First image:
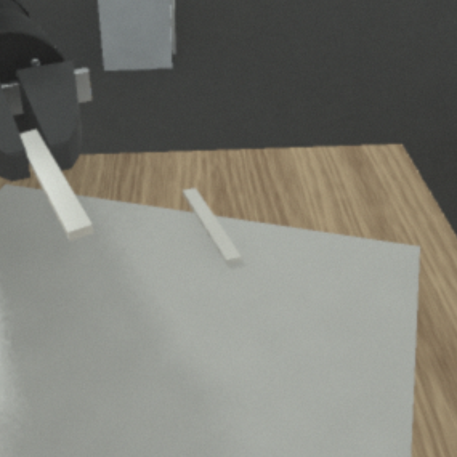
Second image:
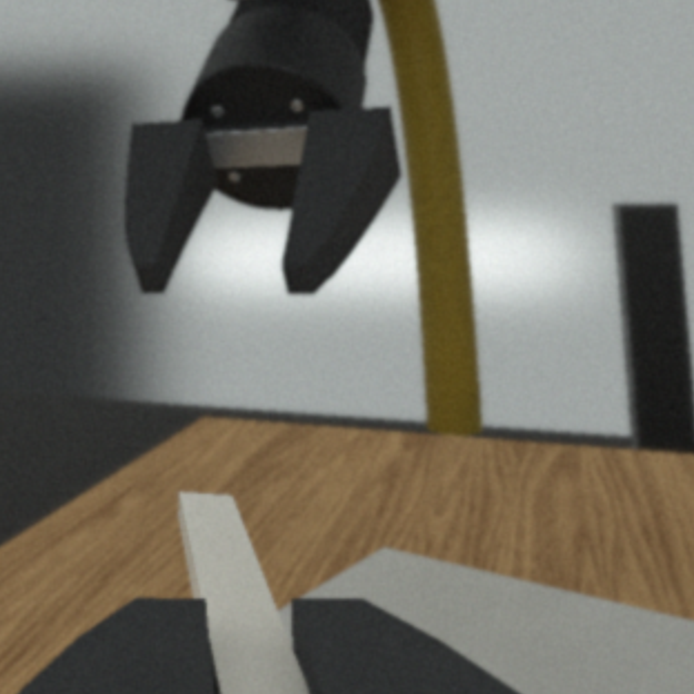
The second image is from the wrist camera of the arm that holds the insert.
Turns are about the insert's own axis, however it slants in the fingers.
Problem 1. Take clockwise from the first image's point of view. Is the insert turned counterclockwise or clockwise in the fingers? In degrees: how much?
counterclockwise, 5°
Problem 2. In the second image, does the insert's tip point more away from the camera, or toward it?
away
